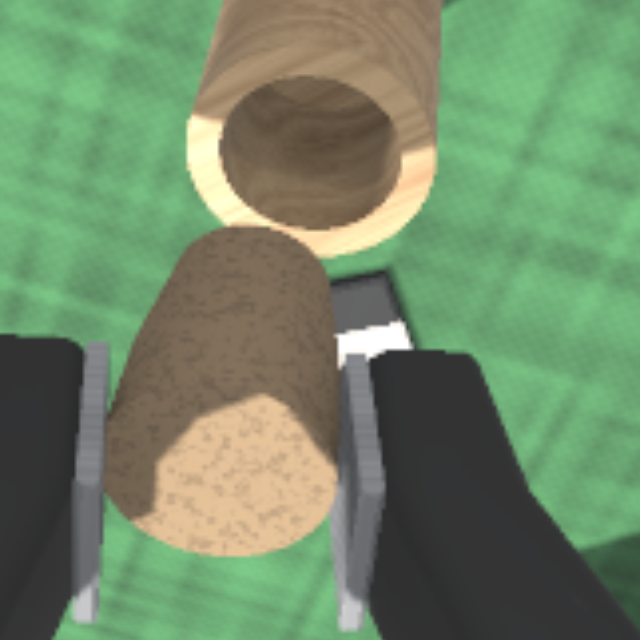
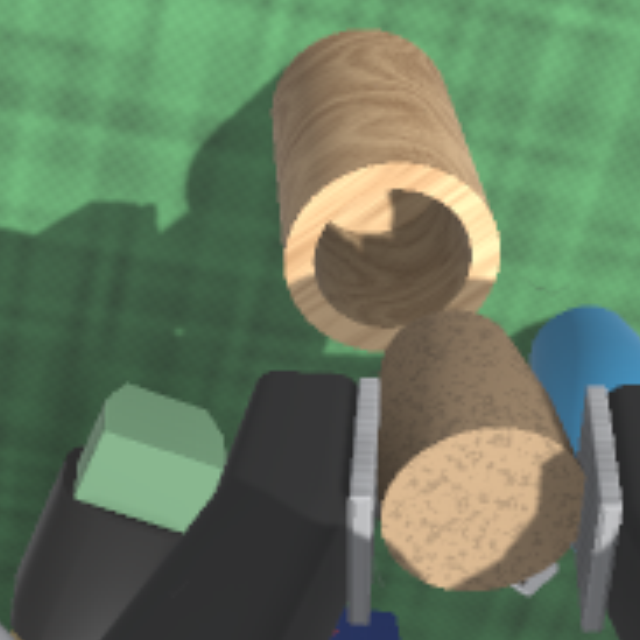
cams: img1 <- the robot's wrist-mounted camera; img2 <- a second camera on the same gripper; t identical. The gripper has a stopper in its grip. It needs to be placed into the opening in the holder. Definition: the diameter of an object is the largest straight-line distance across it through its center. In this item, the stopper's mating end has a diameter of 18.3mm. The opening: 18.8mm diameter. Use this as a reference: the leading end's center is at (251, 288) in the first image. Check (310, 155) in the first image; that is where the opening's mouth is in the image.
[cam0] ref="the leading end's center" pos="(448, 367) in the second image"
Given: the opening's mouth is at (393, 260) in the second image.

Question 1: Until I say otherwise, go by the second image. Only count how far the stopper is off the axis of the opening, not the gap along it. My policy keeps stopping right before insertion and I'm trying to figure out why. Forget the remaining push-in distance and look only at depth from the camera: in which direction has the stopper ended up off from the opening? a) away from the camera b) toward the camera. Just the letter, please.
a
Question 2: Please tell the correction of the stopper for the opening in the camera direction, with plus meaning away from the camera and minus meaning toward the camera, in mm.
-0.9 mm
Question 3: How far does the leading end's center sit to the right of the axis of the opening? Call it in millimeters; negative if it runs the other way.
3.2
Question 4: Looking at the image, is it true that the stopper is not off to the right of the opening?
No
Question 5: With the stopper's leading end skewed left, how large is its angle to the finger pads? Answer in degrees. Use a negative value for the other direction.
8
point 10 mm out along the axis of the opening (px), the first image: (301, 211)
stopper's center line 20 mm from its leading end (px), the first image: (222, 437)
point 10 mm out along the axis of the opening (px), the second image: (402, 304)
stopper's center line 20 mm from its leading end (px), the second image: (478, 484)
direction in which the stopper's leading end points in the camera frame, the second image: [-0.15, -0.41, 0.90]
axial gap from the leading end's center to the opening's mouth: 23.0 mm
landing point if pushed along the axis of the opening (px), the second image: (420, 260)
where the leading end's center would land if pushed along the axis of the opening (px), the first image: (278, 150)
